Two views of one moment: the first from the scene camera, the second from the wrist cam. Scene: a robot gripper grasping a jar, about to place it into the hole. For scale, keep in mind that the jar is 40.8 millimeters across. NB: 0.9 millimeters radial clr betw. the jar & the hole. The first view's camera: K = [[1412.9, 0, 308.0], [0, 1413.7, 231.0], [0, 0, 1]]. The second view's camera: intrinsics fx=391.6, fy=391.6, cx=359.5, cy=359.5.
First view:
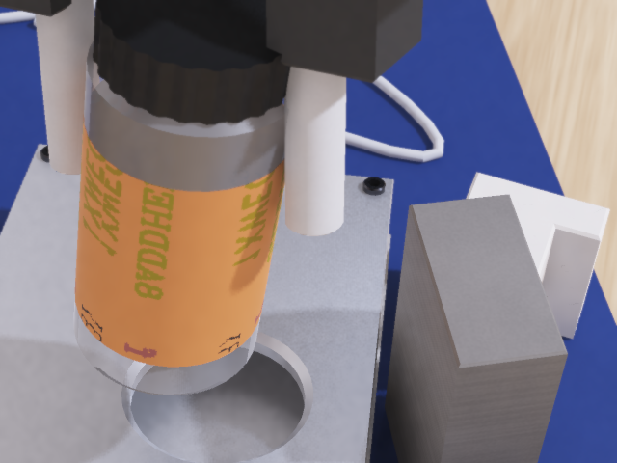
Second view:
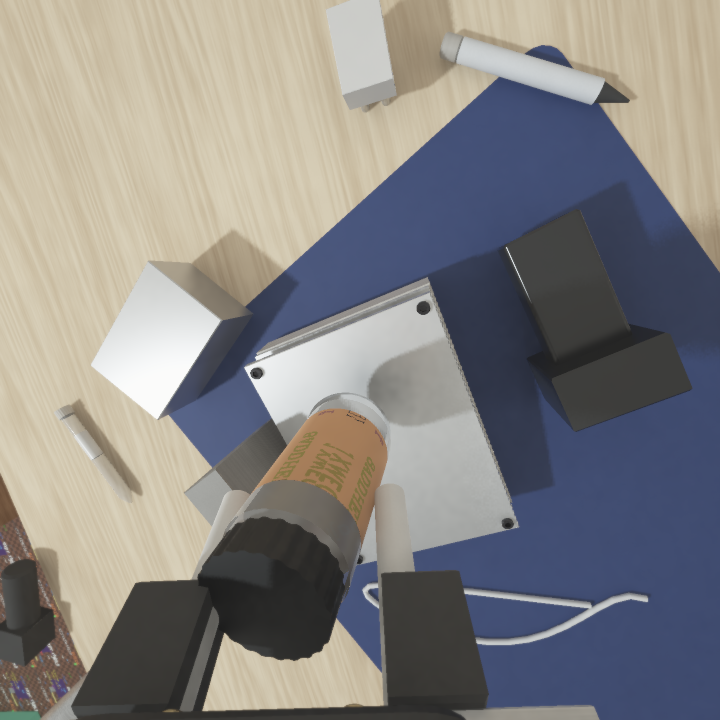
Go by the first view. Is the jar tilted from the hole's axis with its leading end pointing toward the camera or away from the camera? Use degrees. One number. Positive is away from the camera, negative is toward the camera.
4

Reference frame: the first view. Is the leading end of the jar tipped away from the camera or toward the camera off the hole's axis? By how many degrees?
Away, 4°

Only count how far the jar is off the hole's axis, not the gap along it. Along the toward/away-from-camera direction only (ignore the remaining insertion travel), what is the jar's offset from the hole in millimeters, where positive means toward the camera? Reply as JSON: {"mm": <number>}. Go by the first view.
{"mm": 9.4}

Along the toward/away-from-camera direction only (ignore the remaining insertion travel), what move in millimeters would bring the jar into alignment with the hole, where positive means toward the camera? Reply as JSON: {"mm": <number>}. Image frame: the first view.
{"mm": -9.4}

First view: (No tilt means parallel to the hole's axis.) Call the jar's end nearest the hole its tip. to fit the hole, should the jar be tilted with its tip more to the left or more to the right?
right

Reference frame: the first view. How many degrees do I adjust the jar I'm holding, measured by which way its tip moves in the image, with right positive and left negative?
6°
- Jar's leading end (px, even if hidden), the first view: [165, 331]
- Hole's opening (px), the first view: [217, 391]
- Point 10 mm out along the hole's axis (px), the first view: [218, 362]
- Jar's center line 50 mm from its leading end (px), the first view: [184, 162]
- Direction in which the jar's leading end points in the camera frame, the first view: [-0.15, 0.72, 0.68]
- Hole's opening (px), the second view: [348, 430]
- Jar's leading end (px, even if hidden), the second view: [348, 436]
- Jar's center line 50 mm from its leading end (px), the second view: [311, 510]
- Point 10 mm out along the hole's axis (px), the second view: [345, 440]
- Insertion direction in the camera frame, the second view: [0.12, -0.34, 0.93]
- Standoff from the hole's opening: 29.6 mm
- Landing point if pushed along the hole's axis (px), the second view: [356, 407]
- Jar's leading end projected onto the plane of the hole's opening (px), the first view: [167, 421]

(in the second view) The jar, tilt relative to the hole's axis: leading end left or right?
Right

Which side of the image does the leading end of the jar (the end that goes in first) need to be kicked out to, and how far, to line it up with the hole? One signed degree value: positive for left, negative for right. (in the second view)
6°

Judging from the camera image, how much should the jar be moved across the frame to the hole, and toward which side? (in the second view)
1.0 mm toward the left

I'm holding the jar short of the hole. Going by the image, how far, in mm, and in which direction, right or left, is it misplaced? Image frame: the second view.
1.0 mm, right
